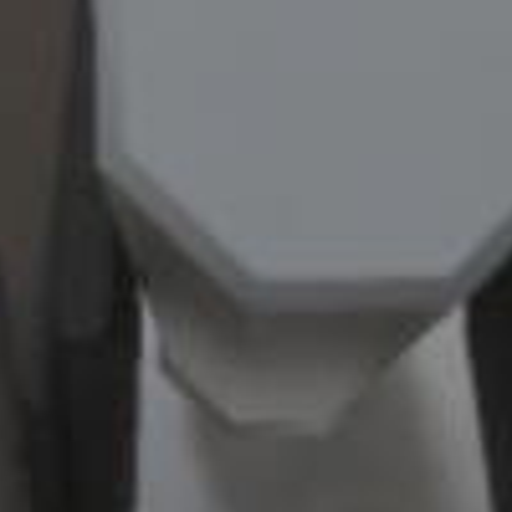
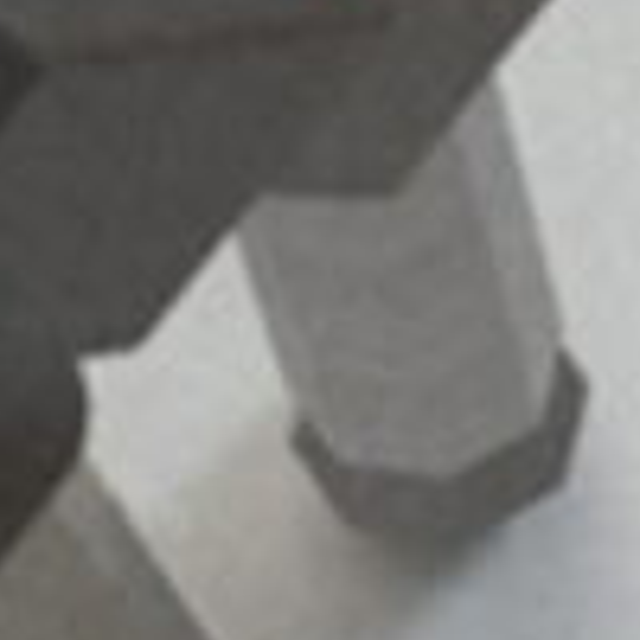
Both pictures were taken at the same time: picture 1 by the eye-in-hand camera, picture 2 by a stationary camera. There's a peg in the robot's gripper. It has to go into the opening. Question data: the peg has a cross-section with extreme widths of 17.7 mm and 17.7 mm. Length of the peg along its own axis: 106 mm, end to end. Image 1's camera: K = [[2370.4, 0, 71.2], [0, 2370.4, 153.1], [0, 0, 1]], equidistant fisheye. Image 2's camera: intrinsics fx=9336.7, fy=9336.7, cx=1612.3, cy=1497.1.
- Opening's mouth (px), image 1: (275, 317)
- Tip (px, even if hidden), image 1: (277, 309)
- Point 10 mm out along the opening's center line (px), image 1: (278, 307)
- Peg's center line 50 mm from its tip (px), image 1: (298, 236)
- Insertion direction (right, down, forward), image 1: [0.06, 0.15, 0.99]
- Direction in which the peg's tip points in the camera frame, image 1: [0.06, 0.15, 0.99]
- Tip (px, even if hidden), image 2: (426, 362)
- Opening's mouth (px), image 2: (439, 412)
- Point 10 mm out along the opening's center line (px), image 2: (417, 338)
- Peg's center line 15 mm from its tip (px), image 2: (392, 248)
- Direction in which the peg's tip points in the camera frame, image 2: [0.03, 0.38, 0.92]
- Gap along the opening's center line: 7 mm
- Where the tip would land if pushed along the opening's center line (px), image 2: (441, 411)
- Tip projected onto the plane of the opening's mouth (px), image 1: (275, 316)

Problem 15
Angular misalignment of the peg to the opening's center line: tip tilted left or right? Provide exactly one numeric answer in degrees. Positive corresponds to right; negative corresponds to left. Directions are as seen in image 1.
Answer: 0
